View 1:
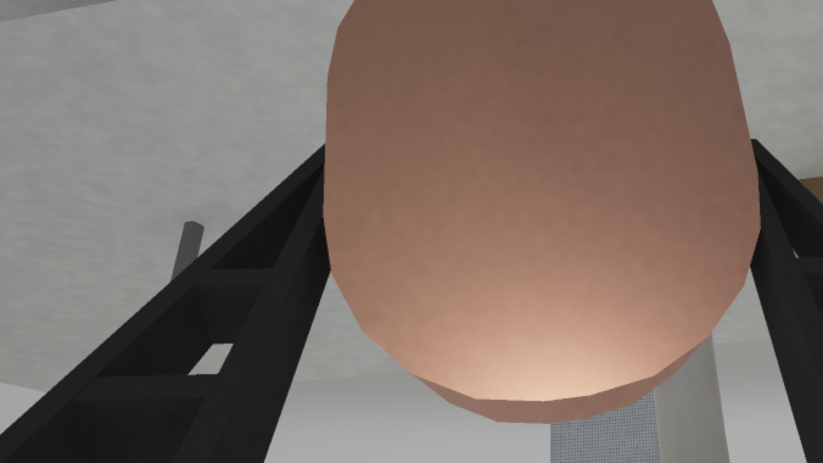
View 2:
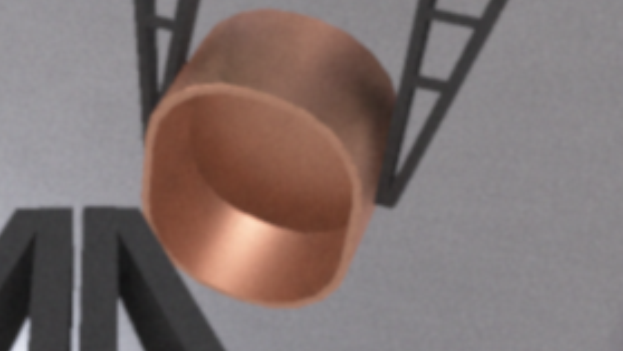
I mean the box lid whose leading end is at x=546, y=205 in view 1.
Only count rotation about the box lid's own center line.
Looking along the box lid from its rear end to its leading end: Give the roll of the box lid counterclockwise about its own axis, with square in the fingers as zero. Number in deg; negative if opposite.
5
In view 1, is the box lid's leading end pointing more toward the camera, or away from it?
away
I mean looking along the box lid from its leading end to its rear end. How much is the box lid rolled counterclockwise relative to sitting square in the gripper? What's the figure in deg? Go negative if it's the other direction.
-5
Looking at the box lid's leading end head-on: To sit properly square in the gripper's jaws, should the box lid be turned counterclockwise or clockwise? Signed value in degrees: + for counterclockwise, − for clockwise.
5
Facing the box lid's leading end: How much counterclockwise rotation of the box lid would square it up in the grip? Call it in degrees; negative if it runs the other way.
5
